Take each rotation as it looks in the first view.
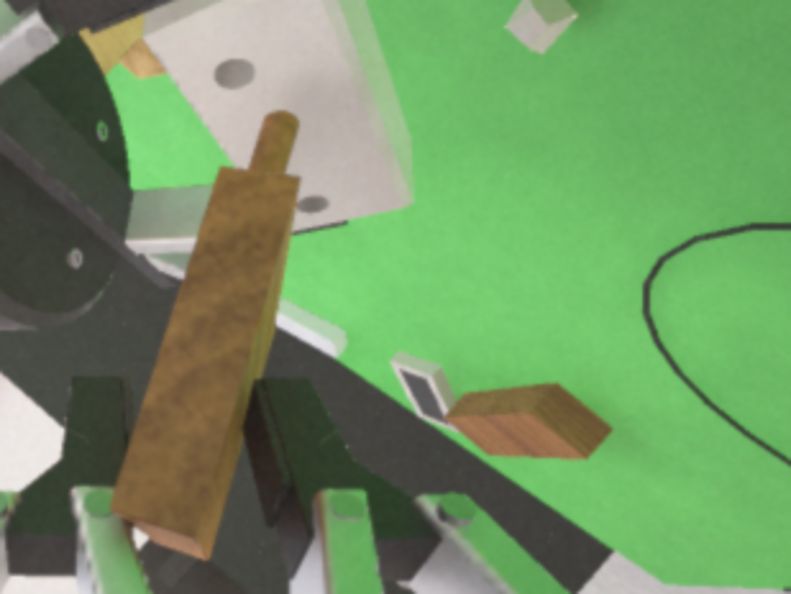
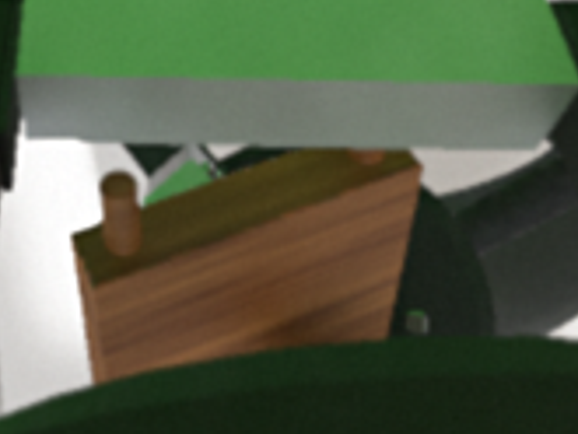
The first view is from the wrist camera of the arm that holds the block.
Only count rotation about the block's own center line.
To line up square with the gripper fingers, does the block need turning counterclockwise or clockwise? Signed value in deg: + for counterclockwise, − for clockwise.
-14.5
